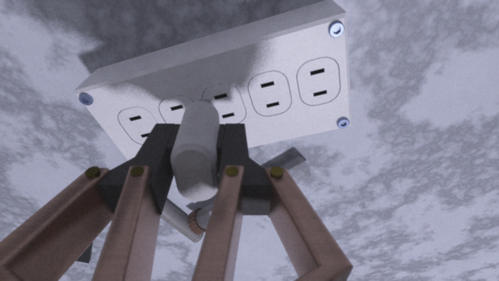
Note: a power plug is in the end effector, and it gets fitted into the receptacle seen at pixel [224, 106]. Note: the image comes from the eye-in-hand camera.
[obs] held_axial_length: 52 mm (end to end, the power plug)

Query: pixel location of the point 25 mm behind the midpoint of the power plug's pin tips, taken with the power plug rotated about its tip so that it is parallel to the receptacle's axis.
(199, 139)

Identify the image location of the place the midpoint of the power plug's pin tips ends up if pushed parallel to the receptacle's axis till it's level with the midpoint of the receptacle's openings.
(207, 106)

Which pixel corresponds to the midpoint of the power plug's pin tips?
(206, 110)

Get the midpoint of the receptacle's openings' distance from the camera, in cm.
14.8 cm

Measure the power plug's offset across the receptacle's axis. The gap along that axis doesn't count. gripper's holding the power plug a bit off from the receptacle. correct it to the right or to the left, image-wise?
to the right

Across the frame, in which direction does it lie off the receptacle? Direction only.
left

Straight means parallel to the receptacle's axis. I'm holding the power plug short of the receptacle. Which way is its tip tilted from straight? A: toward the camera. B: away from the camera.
B

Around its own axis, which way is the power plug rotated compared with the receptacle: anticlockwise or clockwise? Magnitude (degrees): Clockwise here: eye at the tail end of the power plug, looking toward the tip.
15.8° clockwise

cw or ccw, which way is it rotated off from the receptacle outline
cw

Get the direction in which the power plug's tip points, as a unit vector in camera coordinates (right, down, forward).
[-0.05, -0.58, 0.81]

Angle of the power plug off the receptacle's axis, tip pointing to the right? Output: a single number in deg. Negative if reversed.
-1.9

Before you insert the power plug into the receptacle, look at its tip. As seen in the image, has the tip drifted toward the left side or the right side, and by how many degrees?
The left side, 1.9 degrees

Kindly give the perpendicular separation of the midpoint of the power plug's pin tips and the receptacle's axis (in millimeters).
9.5
